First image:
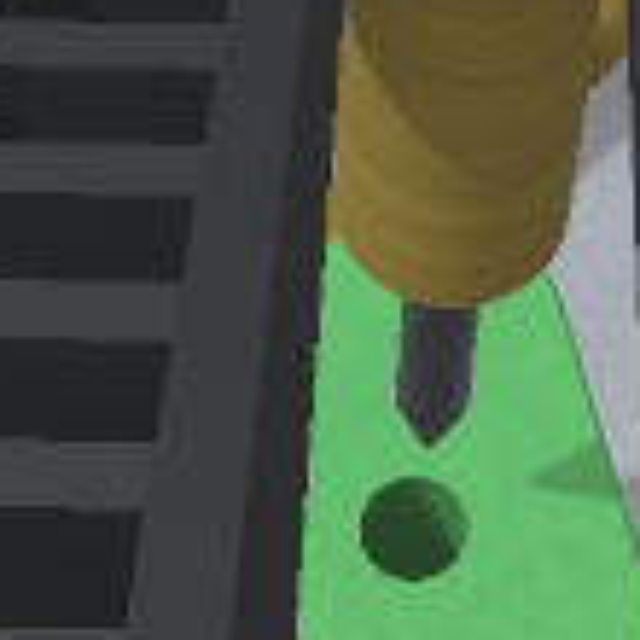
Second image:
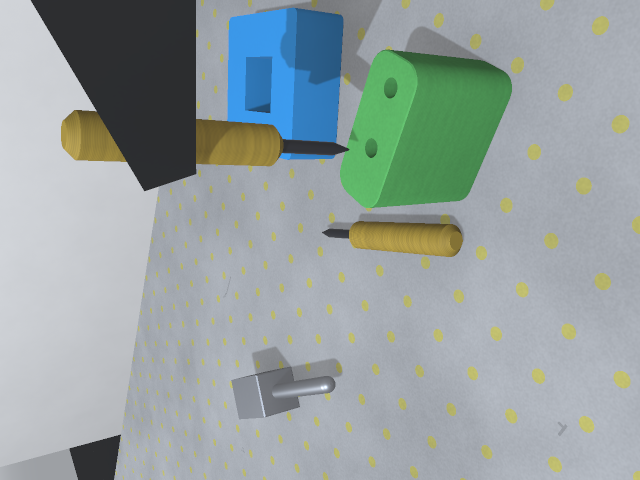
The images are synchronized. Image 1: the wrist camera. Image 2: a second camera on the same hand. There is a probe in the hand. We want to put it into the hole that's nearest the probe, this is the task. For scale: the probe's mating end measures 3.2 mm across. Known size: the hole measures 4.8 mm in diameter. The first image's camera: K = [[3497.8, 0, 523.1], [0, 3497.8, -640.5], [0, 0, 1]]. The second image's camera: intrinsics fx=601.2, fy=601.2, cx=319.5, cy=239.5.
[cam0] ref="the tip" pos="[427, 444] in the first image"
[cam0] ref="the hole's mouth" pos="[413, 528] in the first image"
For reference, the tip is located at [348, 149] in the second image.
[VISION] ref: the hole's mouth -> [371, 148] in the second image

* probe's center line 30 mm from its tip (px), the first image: [462, 88]
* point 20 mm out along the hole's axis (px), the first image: [411, 306]
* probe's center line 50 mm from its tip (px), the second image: [143, 138]
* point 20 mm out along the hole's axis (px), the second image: [302, 148]
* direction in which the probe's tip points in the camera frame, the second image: [0.83, -0.04, 0.56]
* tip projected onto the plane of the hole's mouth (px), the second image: [368, 149]
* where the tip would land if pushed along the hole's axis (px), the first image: [428, 506]
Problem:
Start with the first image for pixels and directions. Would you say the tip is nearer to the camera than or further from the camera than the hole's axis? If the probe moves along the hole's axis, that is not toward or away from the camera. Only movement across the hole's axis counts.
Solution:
further
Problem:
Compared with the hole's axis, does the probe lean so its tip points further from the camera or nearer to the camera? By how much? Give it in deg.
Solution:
further, 2°
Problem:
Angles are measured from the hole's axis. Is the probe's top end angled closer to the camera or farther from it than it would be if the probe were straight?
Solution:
It's angled closer to the camera.
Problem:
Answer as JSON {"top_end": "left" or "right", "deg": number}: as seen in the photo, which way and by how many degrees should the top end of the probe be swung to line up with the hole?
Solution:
{"top_end": "left", "deg": 2}
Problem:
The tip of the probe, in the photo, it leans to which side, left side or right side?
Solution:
left
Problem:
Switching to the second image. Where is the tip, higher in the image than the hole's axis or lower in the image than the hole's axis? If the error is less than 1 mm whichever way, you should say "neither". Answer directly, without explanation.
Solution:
neither
